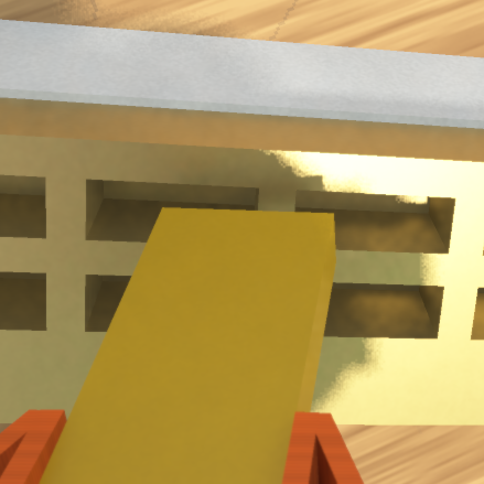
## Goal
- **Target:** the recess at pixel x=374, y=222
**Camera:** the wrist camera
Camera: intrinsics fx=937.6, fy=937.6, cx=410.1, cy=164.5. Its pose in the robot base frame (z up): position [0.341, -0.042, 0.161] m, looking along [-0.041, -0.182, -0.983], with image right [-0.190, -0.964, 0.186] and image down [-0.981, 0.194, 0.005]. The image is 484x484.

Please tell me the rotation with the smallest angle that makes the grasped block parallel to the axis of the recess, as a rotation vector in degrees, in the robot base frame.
[13, 14, 3]

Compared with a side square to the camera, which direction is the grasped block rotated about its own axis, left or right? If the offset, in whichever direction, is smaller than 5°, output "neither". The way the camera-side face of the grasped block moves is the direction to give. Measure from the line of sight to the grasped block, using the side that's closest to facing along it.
Left

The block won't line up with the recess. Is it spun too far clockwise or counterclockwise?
It's spun 7° too far counterclockwise.

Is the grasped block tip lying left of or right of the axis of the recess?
Left

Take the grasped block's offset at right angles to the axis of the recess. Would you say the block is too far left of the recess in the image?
Yes

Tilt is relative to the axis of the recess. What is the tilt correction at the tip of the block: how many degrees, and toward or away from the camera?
14° away from the camera

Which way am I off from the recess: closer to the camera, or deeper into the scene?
Closer to the camera.

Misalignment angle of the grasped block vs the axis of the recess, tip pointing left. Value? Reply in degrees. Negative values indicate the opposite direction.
-13

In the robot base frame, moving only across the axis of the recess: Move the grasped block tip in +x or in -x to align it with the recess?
-x

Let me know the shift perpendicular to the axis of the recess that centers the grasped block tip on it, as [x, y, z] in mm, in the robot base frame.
[-5.0, -16.3, -0.3]
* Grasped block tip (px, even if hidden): (251, 231)
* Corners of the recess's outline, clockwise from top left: (296, 189), (456, 197), (448, 254), (291, 248)
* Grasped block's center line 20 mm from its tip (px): (218, 341)
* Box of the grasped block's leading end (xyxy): [171, 209, 330, 253]
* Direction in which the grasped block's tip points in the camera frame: [0.05, -0.56, 0.83]

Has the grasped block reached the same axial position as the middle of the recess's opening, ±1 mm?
No
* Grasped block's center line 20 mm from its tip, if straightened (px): (252, 299)
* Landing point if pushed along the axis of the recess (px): (251, 211)
